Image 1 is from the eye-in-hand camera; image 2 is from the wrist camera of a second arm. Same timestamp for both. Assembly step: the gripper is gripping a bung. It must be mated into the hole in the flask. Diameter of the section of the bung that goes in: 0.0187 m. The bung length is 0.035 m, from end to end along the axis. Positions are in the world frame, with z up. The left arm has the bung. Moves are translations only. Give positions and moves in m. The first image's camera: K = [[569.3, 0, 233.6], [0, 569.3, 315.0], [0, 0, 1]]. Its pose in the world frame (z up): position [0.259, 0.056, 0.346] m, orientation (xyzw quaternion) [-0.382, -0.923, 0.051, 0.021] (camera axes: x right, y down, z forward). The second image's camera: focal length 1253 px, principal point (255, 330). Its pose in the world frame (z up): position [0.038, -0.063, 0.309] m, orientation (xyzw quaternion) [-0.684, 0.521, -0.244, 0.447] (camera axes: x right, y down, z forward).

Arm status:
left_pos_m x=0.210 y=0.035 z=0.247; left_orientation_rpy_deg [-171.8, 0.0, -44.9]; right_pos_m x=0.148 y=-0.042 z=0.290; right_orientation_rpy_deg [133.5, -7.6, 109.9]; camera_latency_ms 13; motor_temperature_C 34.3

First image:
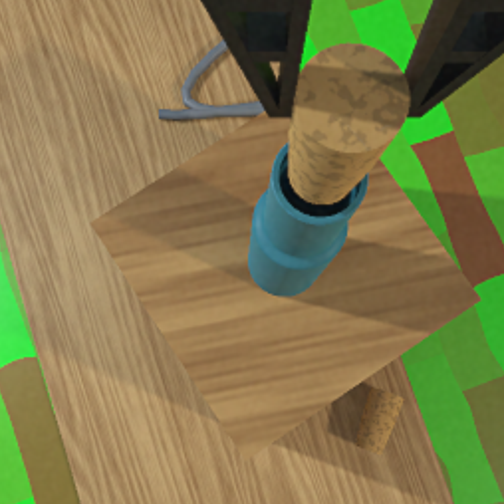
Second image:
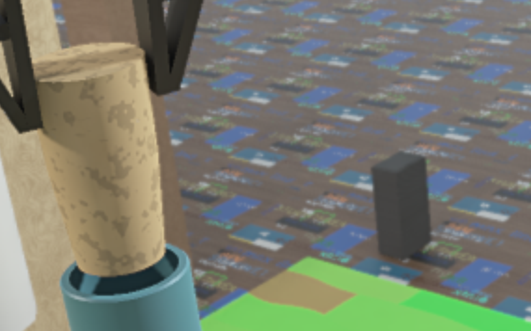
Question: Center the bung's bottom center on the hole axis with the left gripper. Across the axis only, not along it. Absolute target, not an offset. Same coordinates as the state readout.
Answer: x=0.210 y=0.035 z=0.247

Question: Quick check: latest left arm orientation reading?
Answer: [-171.8, 0.0, -44.9]

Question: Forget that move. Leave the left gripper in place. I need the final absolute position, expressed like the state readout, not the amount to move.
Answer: x=0.210 y=0.035 z=0.247
